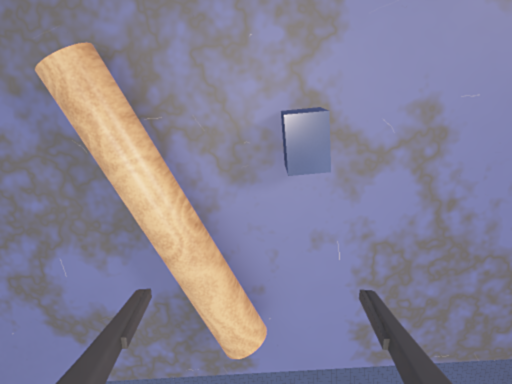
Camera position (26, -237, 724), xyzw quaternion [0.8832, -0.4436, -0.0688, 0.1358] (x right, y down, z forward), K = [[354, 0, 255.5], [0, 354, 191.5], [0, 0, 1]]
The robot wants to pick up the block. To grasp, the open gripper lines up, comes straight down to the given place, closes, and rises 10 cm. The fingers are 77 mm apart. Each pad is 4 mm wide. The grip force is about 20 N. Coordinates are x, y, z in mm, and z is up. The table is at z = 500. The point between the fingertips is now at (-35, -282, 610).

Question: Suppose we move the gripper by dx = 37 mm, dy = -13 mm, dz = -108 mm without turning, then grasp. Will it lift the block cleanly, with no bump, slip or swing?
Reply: No.
